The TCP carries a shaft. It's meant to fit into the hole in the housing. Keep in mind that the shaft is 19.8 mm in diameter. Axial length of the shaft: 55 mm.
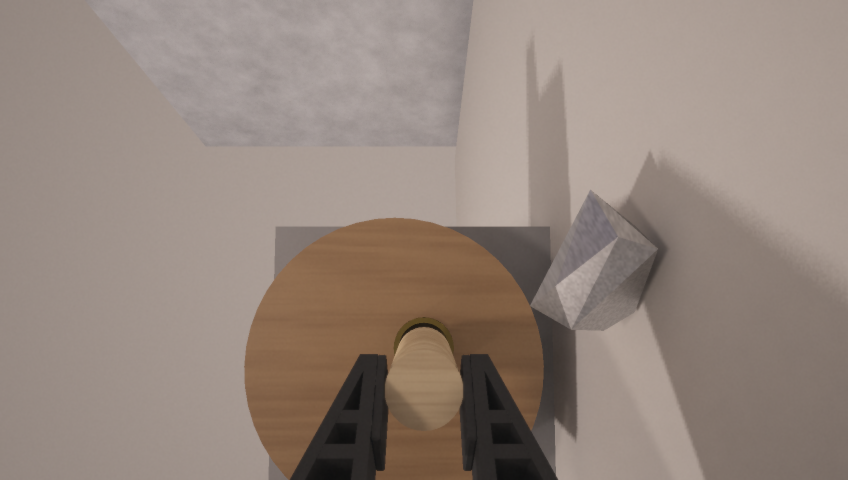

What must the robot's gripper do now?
It's lined up and straight, so push it straight in.
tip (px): (423, 354)
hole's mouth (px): (423, 348)
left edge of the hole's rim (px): (398, 348)
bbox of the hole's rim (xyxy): [398, 322, 448, 373]
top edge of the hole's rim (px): (423, 322)
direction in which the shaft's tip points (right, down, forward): [0.00, 0.08, 1.00]
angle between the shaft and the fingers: 47 degrees
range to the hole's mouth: 19.3 cm
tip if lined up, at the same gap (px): (423, 355)
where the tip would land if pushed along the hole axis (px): (424, 347)
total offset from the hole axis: 0 mm
